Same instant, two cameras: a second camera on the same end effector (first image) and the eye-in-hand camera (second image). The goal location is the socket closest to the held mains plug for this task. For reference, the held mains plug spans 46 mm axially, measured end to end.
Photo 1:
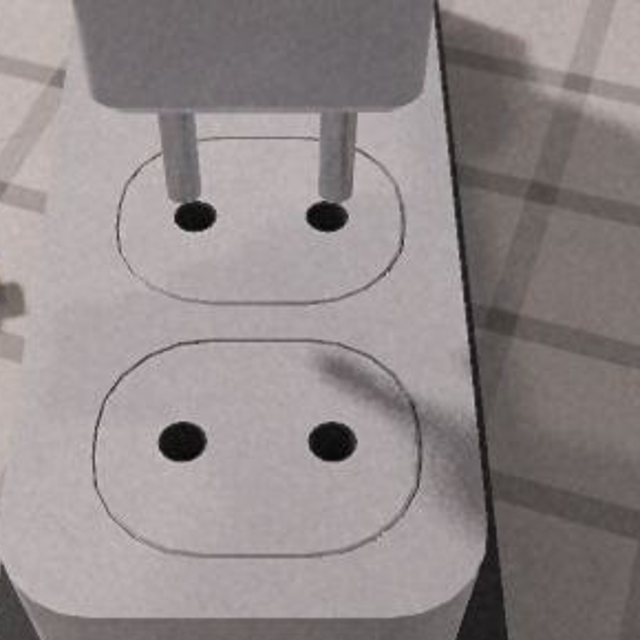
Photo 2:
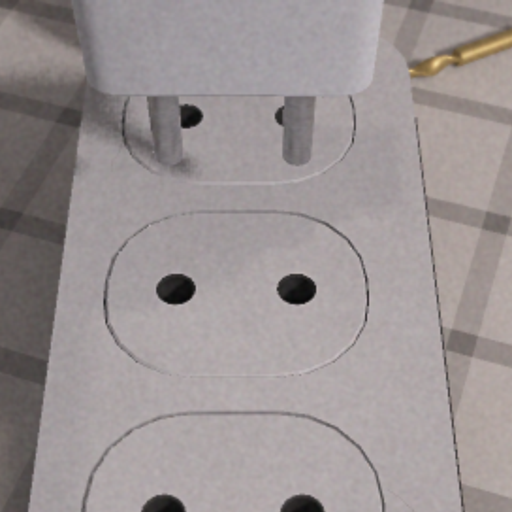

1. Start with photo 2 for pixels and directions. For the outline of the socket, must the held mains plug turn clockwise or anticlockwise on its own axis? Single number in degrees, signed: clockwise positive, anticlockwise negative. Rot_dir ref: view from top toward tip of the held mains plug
0.0
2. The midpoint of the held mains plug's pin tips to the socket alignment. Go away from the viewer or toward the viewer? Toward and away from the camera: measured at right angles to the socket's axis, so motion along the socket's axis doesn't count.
Toward
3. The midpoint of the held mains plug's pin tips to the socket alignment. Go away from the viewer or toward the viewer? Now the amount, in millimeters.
12 mm toward
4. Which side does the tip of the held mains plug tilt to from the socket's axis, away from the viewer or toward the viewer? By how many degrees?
2.7° away
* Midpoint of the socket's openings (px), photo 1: [261, 216]
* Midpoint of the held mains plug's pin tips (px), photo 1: [259, 194]
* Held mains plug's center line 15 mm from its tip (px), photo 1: [256, 90]
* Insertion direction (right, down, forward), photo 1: [0.00, 0.49, 0.87]
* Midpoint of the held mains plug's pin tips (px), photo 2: [233, 157]
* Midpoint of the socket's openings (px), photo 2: [236, 289]
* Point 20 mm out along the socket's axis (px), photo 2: [233, 195]
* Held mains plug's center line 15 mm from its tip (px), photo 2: [230, 74]
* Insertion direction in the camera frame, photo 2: [0.00, 0.49, 0.87]
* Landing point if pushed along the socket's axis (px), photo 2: [235, 230]
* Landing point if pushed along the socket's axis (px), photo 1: [262, 280]
